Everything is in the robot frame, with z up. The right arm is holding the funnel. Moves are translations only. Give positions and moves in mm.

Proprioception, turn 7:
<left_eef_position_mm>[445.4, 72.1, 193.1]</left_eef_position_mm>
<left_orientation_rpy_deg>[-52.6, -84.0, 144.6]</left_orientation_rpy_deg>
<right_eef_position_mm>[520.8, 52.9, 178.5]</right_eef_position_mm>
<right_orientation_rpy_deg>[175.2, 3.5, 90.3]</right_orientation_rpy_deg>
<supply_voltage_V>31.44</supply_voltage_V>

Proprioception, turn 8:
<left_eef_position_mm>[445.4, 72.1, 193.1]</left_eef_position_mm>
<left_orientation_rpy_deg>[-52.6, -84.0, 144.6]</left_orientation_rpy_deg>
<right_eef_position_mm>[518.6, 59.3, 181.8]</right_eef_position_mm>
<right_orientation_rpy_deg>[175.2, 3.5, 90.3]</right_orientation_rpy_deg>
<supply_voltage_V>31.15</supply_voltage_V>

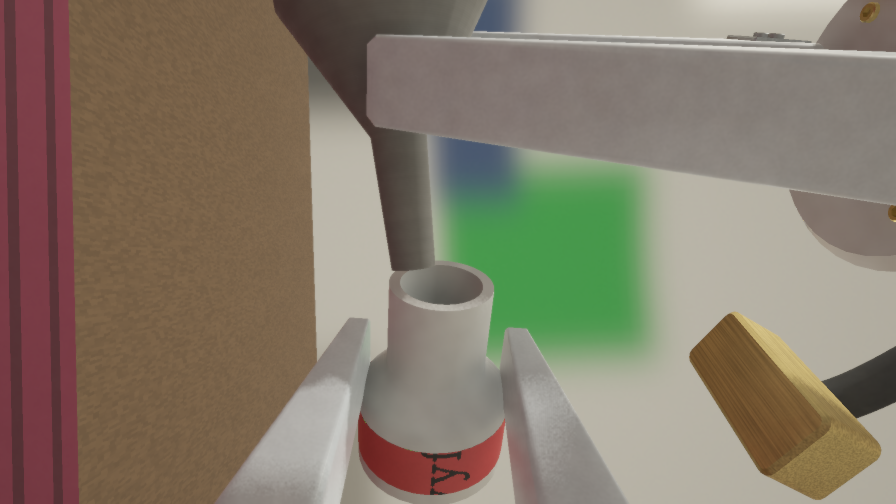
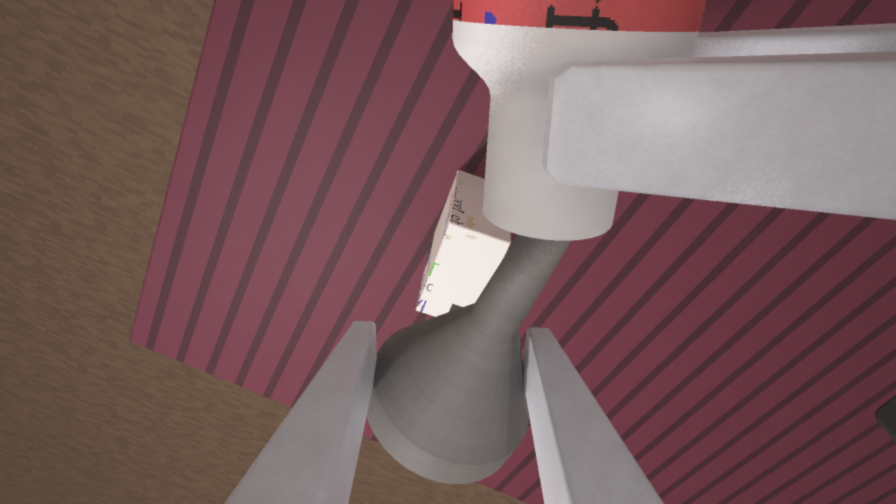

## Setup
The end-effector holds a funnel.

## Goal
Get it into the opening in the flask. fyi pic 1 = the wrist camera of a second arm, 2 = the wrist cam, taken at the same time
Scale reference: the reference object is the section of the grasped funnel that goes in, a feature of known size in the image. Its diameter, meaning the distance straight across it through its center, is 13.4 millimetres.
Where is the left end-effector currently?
[445.4, 72.1, 193.1]
